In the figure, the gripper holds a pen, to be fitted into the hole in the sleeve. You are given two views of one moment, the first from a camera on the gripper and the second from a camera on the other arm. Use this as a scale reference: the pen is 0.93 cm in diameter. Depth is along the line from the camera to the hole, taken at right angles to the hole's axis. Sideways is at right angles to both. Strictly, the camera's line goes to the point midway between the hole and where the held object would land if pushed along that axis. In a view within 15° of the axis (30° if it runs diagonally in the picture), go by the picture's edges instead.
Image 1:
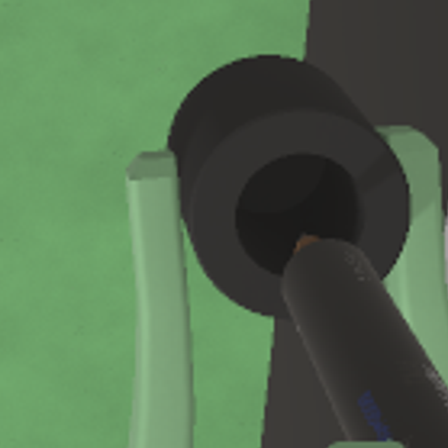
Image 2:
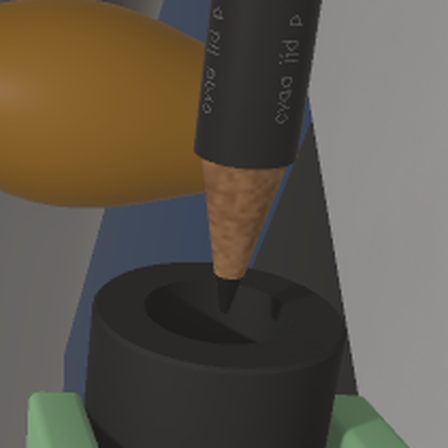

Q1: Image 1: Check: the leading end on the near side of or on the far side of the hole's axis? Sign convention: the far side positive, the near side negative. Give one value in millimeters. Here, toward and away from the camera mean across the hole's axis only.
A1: +2.0

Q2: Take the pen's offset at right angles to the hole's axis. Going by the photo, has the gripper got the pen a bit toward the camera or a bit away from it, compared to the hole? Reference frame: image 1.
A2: A bit away from the camera, 2.0 mm.

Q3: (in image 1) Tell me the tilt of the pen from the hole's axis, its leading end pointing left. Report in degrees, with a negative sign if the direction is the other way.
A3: -0.1

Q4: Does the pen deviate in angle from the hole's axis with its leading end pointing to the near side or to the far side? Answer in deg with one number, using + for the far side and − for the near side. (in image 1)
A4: 0.0
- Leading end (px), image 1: [303, 237]
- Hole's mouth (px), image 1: [300, 216]
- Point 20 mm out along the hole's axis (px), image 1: [329, 270]
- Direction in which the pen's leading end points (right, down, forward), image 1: [0.04, -0.30, 0.95]
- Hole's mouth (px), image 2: [216, 310]
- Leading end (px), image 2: [224, 310]
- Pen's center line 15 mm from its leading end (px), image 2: [243, 165]
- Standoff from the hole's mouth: 1.1 mm
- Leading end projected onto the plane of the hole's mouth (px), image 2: [222, 320]
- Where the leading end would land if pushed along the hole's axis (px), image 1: [302, 235]

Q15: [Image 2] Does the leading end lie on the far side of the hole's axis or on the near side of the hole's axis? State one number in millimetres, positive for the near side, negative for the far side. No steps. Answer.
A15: +2.1

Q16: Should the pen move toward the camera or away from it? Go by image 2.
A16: away
